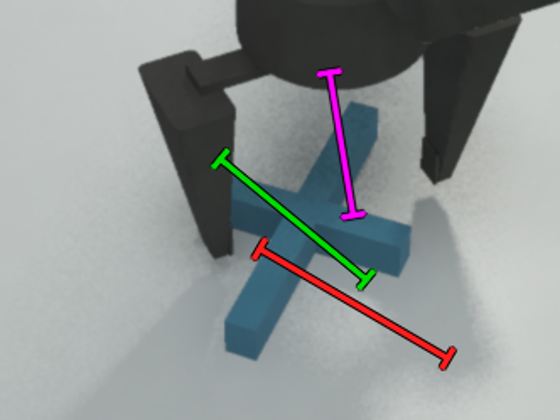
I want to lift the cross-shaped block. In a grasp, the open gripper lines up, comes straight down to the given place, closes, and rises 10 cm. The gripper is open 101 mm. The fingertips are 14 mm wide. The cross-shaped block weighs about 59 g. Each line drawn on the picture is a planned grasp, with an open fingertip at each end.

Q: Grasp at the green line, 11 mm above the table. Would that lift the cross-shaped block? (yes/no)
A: yes
